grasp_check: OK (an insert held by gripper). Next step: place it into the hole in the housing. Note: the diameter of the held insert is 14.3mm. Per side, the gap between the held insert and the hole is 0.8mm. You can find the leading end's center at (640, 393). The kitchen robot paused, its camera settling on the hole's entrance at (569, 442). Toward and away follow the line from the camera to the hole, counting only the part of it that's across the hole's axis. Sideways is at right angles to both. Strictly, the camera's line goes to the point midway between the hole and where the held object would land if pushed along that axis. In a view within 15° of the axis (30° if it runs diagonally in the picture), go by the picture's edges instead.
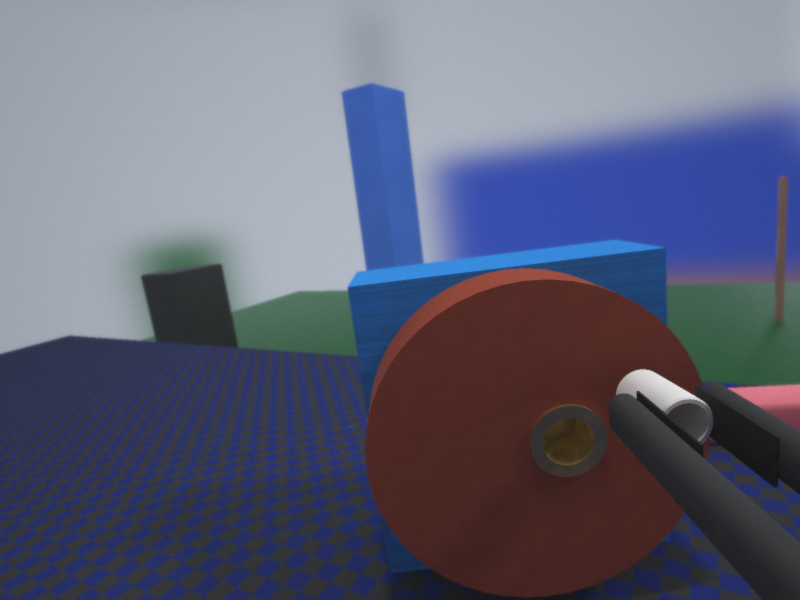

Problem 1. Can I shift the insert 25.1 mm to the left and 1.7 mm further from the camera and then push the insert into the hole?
Yes. It's already straight, so go ahead.
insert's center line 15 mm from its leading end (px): (671, 415)
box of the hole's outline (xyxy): [543, 417, 594, 465]
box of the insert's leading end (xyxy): [616, 369, 664, 416]
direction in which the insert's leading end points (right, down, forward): [-0.04, -0.18, 0.98]
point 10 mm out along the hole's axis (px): (581, 458)
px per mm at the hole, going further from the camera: 3.0
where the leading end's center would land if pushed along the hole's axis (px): (628, 384)
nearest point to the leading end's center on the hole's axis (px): (577, 453)
